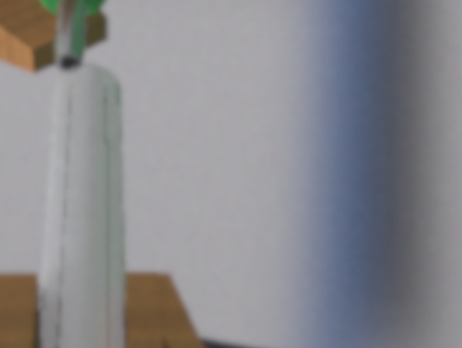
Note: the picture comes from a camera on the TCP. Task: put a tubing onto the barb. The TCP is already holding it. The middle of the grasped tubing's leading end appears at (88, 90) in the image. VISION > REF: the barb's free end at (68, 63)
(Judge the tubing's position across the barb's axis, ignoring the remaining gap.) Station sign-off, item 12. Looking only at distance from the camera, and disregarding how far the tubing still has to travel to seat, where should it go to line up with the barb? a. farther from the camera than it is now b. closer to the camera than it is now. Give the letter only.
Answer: b
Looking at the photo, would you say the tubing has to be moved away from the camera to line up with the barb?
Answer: No
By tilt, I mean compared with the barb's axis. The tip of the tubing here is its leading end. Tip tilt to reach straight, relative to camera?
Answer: 4° toward the camera.
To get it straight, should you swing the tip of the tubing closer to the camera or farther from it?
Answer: closer
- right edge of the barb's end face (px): (81, 63)
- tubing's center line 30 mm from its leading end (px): (84, 268)
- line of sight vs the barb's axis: 39 degrees
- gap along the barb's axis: 3.0 mm
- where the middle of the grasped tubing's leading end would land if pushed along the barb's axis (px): (88, 75)
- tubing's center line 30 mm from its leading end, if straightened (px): (81, 281)
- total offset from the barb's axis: 3.3 mm
